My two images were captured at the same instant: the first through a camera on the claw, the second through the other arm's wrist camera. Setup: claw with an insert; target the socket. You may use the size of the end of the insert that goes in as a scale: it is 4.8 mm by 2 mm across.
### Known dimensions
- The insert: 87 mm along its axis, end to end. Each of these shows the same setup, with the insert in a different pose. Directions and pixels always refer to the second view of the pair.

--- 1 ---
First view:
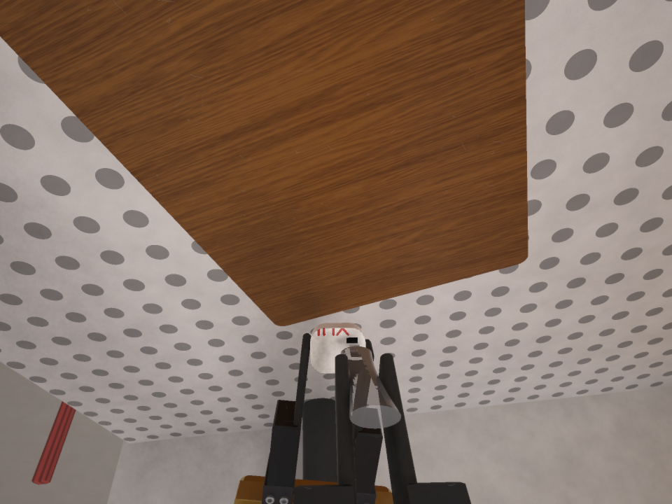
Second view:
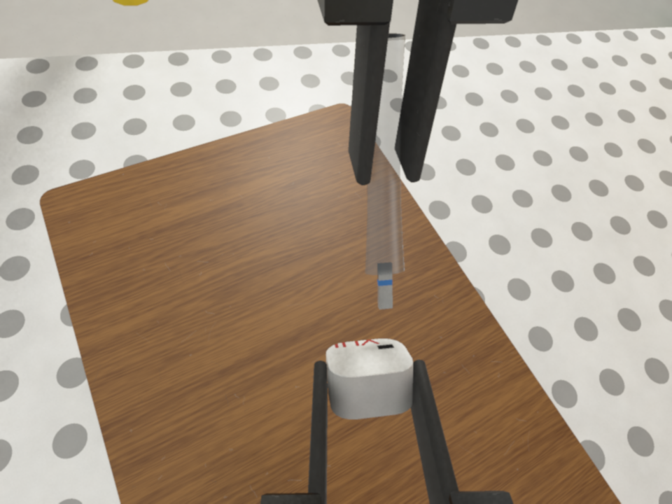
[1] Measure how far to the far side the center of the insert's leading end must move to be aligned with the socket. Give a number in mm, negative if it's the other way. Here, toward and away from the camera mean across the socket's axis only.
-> 0
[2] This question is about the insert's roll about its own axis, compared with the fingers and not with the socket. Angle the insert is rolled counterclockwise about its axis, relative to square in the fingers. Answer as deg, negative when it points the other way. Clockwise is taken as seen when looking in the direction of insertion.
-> 0.0
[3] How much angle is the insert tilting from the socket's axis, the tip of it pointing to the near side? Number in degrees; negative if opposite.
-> 0.0
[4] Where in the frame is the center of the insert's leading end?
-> [385, 307]

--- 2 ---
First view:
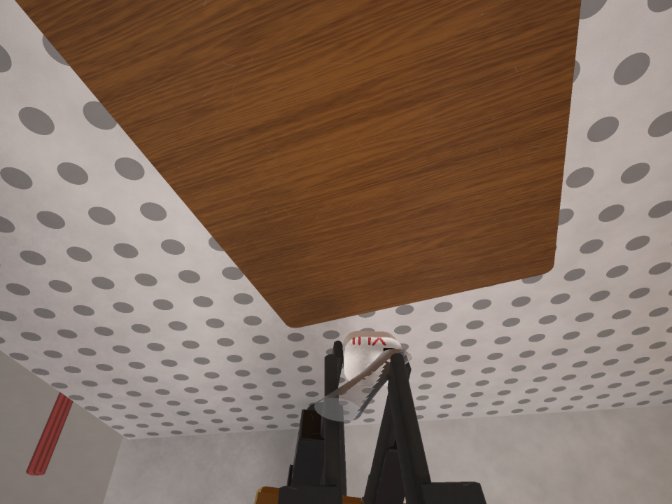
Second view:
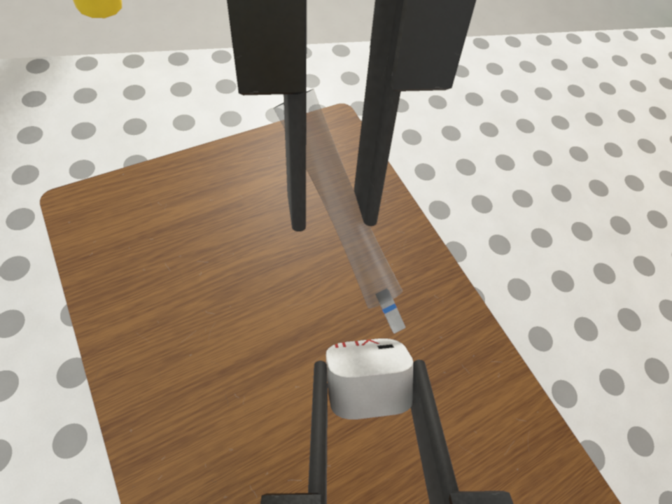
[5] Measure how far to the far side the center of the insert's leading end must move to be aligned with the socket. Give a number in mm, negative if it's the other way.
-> -3
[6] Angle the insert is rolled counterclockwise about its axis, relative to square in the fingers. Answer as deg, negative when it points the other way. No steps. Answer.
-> -0.3
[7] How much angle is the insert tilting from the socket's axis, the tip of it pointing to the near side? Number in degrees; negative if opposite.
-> -5.2
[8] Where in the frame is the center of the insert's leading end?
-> [399, 329]
